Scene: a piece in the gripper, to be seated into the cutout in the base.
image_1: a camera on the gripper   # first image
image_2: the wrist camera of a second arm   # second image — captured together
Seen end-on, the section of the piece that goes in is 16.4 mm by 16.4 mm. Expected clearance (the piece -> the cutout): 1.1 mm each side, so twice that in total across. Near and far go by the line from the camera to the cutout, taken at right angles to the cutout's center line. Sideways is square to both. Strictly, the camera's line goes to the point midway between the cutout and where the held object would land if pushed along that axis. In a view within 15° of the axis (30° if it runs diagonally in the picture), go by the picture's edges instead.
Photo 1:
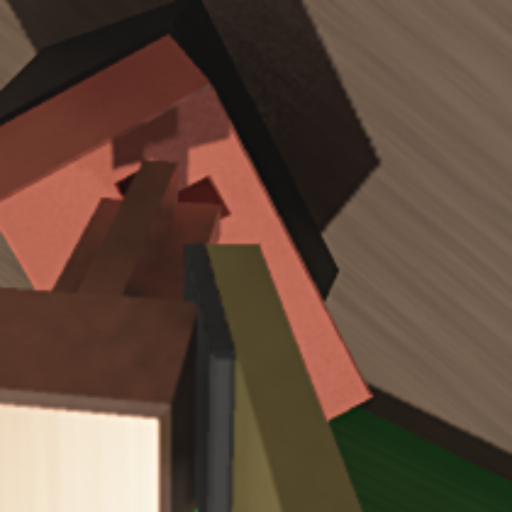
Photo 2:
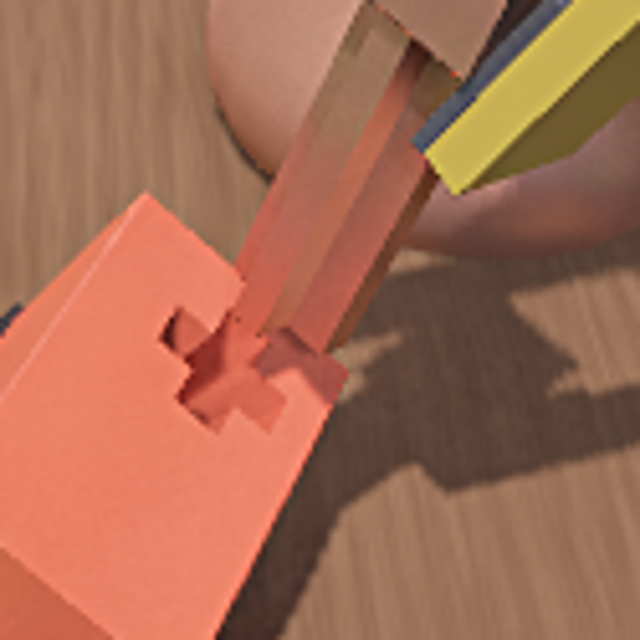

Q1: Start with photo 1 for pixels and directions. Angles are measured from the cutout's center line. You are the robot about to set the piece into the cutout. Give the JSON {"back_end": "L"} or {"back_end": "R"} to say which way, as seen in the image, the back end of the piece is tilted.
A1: {"back_end": "L"}
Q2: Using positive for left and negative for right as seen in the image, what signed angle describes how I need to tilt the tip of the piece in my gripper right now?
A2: 18°
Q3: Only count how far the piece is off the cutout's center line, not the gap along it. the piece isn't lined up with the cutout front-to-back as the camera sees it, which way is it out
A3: forward, toward the camera
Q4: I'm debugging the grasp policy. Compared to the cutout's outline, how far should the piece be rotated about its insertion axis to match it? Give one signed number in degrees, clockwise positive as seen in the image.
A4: -27°
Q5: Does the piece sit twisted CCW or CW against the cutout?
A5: It sits twisted 27° CW.
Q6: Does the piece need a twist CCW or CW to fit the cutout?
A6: It needs a 27° twist CCW.
